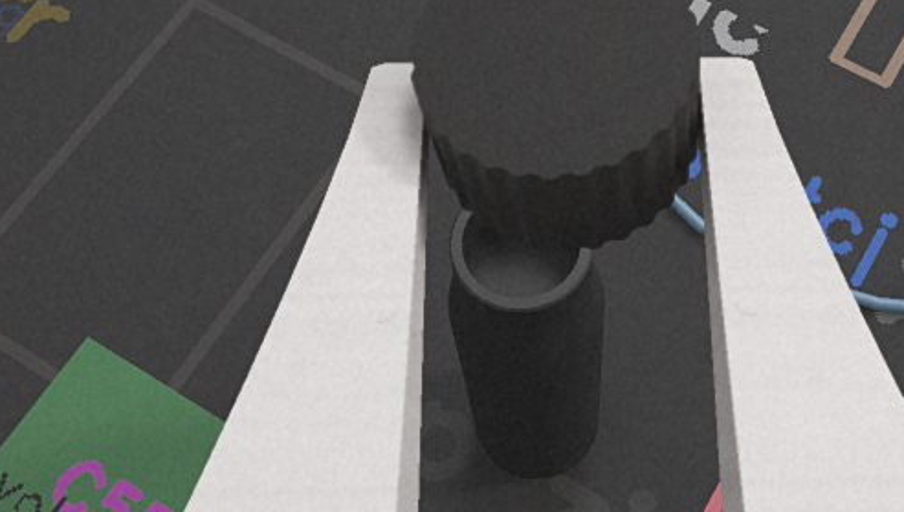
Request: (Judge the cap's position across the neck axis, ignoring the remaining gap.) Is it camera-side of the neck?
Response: Yes.
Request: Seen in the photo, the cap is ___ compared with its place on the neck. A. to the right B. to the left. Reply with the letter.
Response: A
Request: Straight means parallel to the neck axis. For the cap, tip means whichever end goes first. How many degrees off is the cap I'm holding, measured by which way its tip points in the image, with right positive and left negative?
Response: 4°
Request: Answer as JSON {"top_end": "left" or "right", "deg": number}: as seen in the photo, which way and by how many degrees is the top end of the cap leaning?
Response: {"top_end": "left", "deg": 4}
